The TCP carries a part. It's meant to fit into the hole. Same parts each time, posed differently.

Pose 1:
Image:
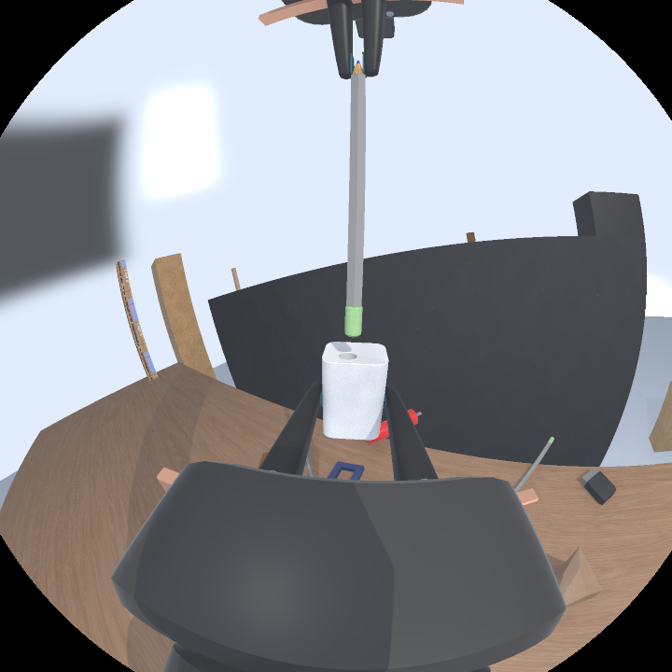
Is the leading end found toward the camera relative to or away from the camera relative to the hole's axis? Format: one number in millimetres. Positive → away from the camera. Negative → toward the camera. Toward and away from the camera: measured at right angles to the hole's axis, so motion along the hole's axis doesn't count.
-2.1
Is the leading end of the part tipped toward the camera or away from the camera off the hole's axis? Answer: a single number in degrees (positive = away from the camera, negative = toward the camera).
0
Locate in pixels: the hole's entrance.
(347, 355)
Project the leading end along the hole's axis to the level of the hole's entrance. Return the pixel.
(352, 357)
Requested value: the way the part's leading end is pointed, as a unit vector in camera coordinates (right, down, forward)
[-0.02, 0.94, 0.34]

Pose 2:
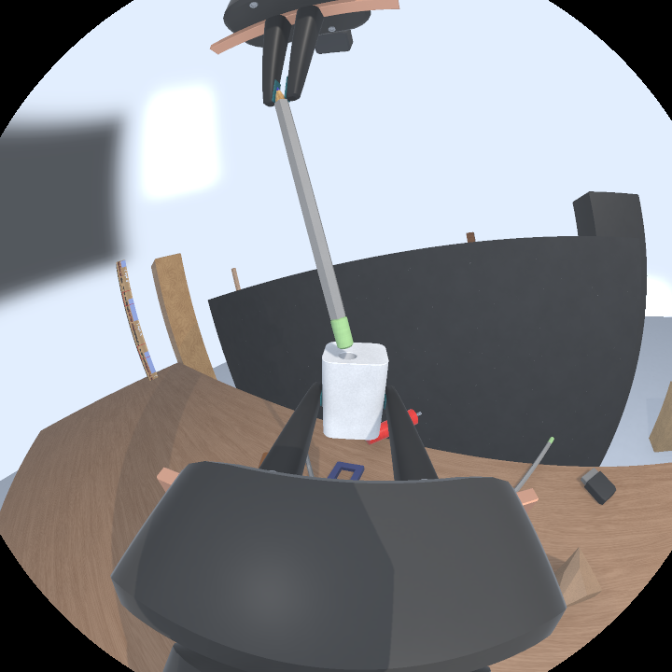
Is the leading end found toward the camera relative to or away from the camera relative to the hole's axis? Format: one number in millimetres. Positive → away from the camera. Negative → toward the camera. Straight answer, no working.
-4.1
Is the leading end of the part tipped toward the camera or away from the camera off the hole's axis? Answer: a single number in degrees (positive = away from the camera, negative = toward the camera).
-4
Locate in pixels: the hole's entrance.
(347, 355)
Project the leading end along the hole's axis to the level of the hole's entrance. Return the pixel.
(345, 359)
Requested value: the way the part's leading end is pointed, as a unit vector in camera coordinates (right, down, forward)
[0.25, 0.94, 0.25]

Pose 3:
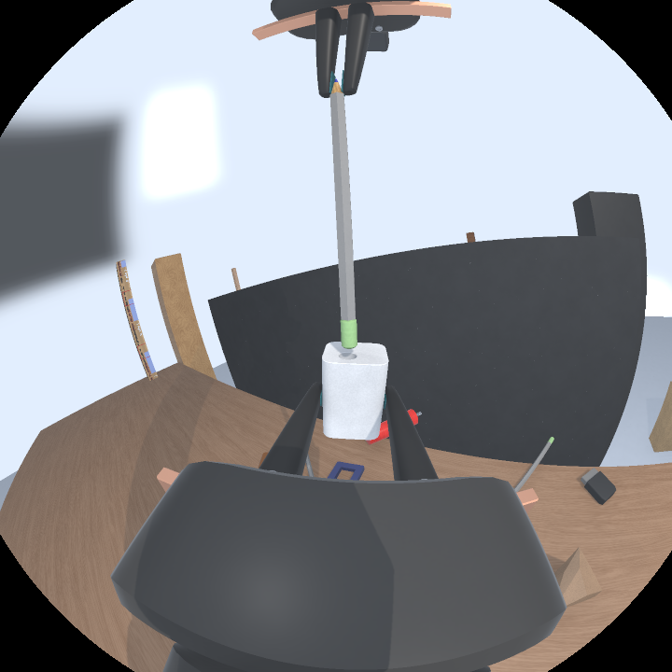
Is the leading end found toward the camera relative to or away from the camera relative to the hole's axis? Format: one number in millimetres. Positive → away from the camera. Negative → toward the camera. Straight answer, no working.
+1.7
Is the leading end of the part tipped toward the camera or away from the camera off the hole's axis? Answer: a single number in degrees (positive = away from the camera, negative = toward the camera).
-2
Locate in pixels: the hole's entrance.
(347, 355)
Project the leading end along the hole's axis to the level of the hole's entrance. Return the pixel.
(349, 354)
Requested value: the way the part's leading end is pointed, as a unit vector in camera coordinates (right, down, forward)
[0.05, 0.95, 0.31]
